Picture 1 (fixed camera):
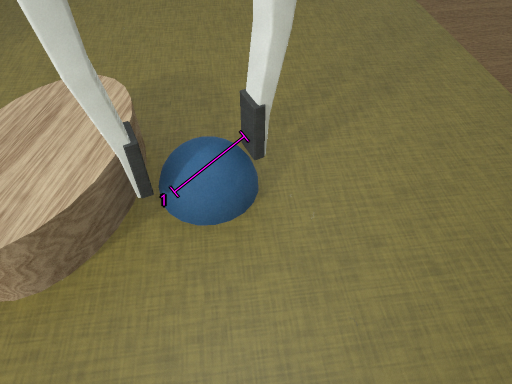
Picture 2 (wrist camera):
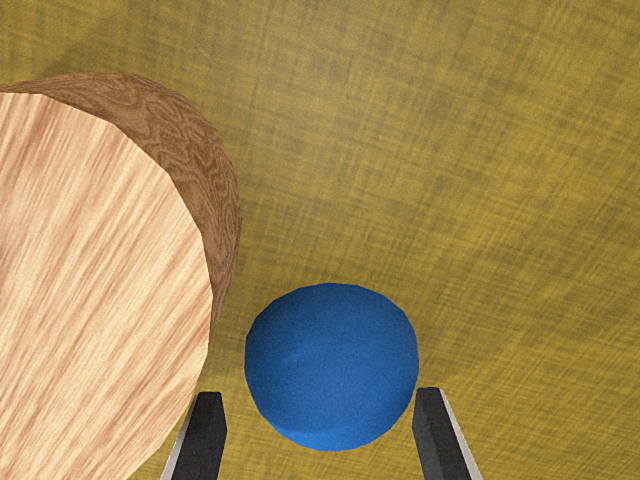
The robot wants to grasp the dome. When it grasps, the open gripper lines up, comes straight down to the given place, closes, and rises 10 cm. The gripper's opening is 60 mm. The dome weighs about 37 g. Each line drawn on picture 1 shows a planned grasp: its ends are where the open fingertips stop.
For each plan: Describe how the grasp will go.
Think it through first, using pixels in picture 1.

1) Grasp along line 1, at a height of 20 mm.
Open fingertips: [174, 191] and [244, 136]
Way in: clear.
The fingers overlap it by 10 mm from their tips.
They meet a corner or a slope.
That's too steep for friction to hold.
Answer: It slips out of the fingers as they lift.
